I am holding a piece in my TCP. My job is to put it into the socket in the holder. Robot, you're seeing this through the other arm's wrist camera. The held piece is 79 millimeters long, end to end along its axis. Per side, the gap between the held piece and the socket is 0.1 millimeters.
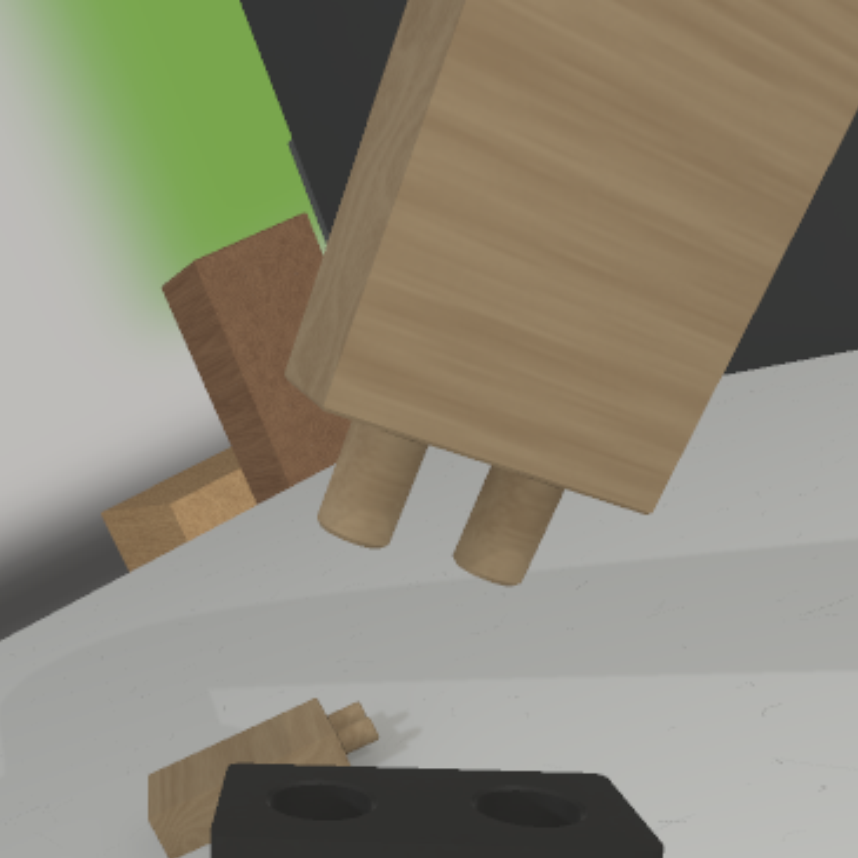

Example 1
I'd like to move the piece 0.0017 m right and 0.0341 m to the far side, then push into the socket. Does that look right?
No. That move goes the wrong way. Swing the piece's rear end 19 degrees left and 6 degrees to the far side, pivoting on its leading end. Turn it 17 degrees clockwise, as seen from its rear end. Move the piece 0.0017 m right and 0.0341 m to the near side. Then slide it straight in.
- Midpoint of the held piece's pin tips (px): (419, 554)
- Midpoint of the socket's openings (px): (424, 802)
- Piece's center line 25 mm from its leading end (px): (514, 327)
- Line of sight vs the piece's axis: 78 degrees
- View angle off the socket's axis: 69 degrees
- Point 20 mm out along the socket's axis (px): (438, 560)
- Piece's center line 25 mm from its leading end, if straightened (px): (432, 314)
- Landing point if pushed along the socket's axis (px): (412, 695)
